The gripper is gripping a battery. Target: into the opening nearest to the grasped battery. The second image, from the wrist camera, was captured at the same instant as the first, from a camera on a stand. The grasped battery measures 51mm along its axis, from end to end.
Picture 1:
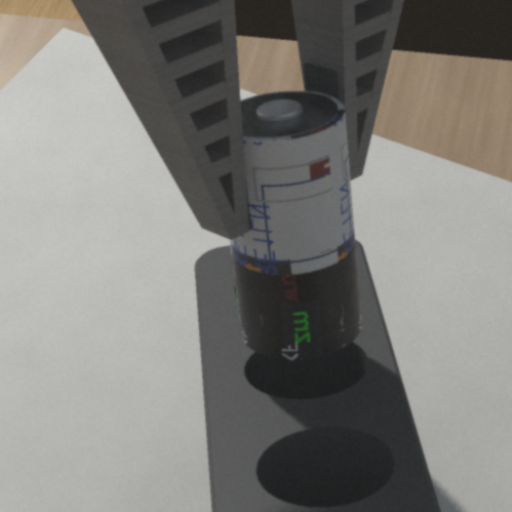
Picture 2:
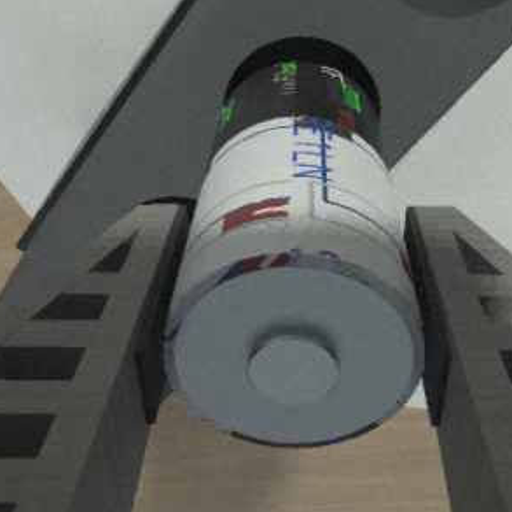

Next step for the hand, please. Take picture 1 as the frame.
It's lined up and straight, so push it straight in.
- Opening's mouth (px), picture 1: x=306, y=365
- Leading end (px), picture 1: x=301, y=329
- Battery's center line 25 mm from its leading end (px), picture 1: x=291, y=225
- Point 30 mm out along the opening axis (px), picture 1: x=294, y=243
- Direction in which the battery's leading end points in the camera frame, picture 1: [0.12, 0.87, 0.47]
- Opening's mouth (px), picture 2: x=301, y=114
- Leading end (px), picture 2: x=298, y=139
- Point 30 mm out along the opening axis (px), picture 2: x=301, y=206
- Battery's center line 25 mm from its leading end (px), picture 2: x=296, y=224
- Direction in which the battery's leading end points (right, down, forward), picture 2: [0.02, -0.53, 0.85]
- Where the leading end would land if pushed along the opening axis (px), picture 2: x=299, y=115
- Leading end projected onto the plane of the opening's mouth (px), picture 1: x=305, y=366
